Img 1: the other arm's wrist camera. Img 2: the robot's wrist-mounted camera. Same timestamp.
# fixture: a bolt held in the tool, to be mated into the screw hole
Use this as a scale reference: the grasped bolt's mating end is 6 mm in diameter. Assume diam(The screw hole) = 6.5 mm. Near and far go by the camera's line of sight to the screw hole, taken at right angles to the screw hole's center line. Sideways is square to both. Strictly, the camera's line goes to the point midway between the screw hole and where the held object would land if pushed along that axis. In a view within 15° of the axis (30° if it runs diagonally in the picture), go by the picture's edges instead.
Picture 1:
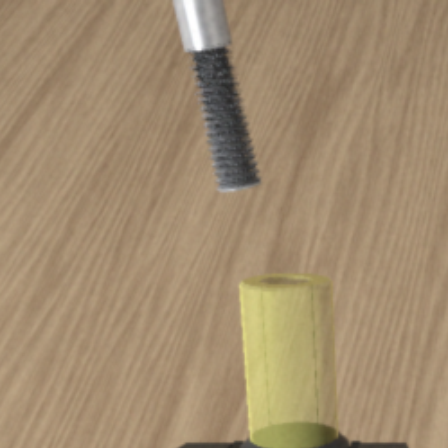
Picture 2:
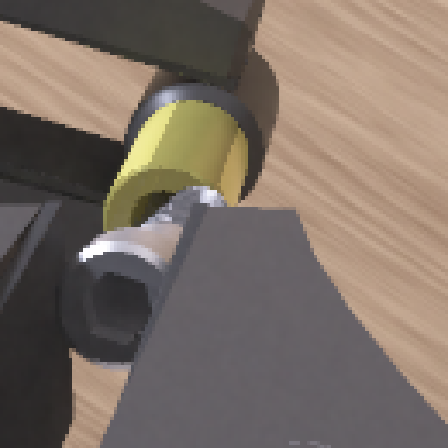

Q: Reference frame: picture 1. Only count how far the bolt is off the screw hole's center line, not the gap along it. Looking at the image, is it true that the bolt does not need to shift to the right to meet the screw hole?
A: No
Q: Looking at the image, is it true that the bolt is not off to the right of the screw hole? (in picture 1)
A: Yes
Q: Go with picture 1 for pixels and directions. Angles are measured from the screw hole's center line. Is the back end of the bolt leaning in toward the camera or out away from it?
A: toward
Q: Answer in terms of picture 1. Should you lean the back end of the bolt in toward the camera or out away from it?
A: away
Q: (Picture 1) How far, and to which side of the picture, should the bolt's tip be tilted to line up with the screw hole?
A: 8.8° to the left
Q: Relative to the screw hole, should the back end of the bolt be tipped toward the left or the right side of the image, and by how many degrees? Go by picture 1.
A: Toward the right side, 8.8 degrees
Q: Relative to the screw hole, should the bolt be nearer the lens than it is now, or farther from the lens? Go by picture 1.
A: Nearer
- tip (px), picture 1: (240, 187)
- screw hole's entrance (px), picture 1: (286, 280)
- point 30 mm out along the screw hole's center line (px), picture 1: (272, 26)
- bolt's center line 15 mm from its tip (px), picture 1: (212, 62)
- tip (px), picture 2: (199, 218)
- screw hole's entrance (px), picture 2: (164, 223)
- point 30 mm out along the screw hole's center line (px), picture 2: (112, 353)
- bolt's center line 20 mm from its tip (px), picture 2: (155, 266)
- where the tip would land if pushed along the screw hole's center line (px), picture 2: (213, 177)
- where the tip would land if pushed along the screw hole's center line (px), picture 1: (246, 275)
